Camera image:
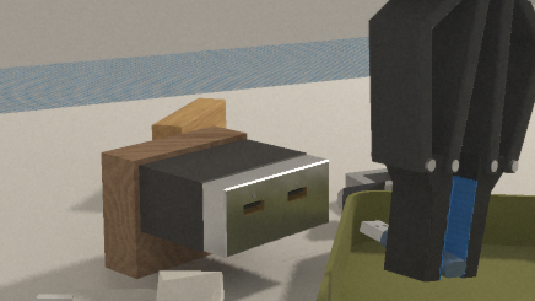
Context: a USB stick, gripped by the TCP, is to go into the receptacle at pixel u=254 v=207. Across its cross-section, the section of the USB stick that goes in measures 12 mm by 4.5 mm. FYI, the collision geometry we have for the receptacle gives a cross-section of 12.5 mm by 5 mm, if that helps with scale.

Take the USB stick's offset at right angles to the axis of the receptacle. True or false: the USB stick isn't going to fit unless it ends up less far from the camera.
True

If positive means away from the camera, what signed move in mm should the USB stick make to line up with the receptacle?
-14 mm

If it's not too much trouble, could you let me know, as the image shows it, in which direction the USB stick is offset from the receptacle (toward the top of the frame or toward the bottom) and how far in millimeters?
Toward the top of the frame, 6 mm

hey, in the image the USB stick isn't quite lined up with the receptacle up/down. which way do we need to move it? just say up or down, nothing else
down

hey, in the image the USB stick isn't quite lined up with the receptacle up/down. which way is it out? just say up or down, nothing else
up

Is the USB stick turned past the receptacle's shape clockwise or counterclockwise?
clockwise

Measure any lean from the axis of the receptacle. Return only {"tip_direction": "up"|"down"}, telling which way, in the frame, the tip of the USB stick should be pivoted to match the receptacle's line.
{"tip_direction": "down"}
